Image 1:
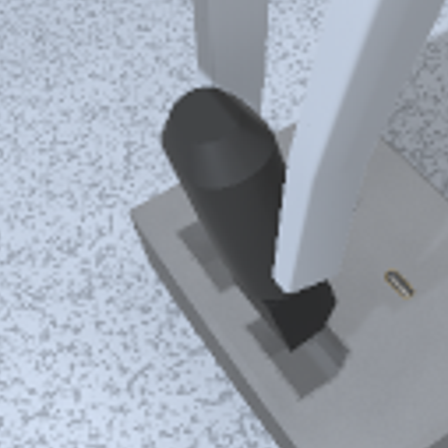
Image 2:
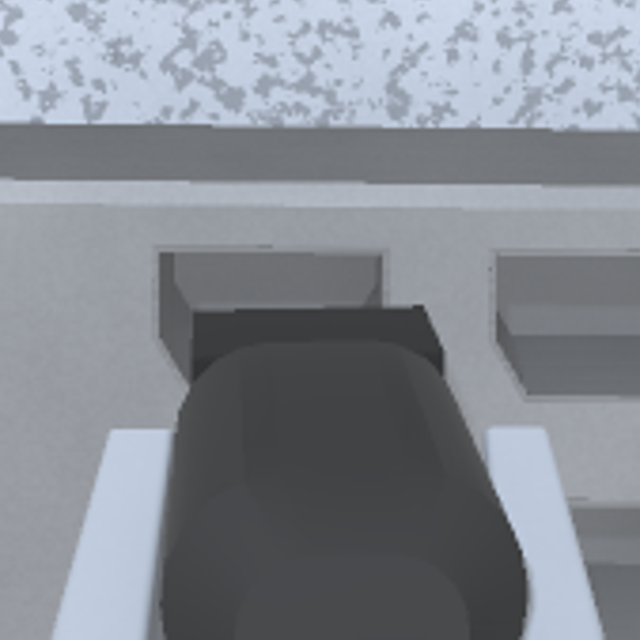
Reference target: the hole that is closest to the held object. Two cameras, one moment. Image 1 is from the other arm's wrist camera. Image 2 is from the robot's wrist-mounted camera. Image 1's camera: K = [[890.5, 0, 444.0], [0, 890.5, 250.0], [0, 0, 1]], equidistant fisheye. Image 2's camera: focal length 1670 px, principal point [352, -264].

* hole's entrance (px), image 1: [301, 344]
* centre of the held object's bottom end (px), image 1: [290, 300]
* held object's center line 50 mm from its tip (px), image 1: [215, 138]
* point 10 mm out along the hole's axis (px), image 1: [294, 318]
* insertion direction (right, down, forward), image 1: [0.00, 0.63, 0.78]
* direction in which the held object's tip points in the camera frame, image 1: [0.13, 0.61, 0.78]
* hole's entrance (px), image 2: [270, 322]
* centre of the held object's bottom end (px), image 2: [309, 381]
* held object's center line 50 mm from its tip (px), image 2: [346, 598]
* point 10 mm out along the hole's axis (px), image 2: [266, 361]
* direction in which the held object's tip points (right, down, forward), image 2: [-0.08, 0.08, 0.99]
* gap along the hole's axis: 11 mm
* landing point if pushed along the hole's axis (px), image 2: [310, 339]
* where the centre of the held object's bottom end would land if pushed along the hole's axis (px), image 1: [297, 327]
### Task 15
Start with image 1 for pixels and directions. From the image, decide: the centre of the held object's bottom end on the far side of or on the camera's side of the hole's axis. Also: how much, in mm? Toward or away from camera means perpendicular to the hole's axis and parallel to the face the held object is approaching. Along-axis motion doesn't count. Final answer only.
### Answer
far side, 5 mm
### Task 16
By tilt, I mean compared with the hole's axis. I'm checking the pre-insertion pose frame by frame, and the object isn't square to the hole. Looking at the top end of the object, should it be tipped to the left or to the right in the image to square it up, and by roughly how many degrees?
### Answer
To the right, about 8°
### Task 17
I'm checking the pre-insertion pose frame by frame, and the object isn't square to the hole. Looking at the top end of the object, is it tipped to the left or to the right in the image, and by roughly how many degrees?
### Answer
To the left, about 8°
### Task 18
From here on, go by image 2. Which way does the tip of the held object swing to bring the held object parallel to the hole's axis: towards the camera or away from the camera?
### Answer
towards
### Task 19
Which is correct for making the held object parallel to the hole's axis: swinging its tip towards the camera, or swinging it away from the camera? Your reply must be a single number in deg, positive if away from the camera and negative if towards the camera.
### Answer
-7
